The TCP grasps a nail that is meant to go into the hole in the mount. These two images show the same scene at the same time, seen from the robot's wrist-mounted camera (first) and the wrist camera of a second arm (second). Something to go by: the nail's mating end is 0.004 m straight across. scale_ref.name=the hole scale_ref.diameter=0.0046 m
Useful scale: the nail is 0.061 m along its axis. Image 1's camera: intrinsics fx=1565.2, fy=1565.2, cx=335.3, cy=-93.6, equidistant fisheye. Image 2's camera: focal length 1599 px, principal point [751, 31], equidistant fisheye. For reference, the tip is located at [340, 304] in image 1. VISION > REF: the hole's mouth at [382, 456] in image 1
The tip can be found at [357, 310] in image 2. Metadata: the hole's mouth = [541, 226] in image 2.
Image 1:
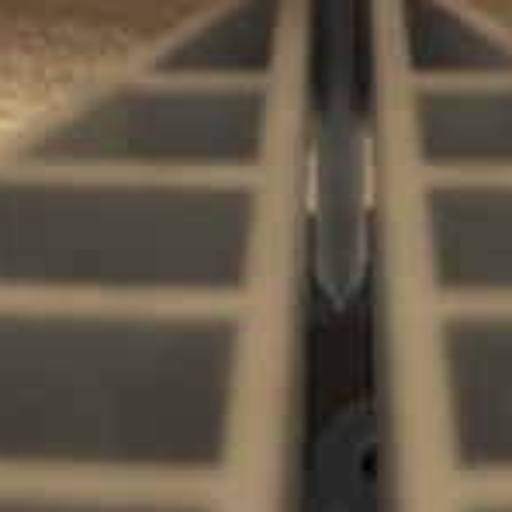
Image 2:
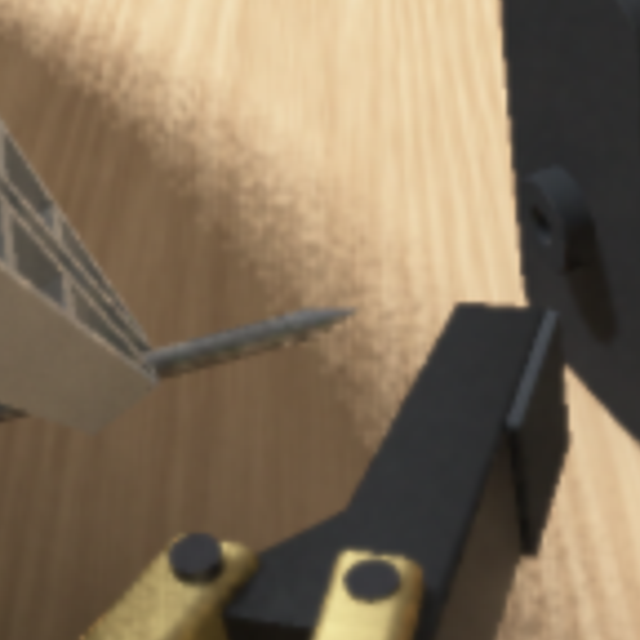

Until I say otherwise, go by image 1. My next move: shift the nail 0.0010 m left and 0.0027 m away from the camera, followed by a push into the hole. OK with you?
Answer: Not yet. That move goes the wrong way. Swing the nail's rear end 9° left, pivoting on its tip. Move the nail 0.0010 m left and 0.0027 m towards the camera. Then guide it straight in.

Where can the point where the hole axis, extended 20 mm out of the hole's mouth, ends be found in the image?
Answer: [351, 373]

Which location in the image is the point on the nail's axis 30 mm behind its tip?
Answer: [340, 91]

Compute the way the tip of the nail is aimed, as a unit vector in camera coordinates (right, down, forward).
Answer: [0.00, 0.69, 0.73]

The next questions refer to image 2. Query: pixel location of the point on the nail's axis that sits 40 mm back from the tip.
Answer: [63, 389]

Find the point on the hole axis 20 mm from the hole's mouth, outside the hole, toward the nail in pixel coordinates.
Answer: [407, 275]

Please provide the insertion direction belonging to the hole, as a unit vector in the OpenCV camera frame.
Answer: [0.82, -0.27, 0.50]

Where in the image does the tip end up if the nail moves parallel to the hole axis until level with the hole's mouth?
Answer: [541, 243]

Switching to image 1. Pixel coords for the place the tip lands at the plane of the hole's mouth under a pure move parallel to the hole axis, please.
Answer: [383, 429]

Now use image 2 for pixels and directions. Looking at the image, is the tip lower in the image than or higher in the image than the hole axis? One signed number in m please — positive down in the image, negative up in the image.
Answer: 0.0021

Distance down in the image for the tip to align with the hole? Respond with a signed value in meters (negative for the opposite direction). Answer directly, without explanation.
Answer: -0.0021
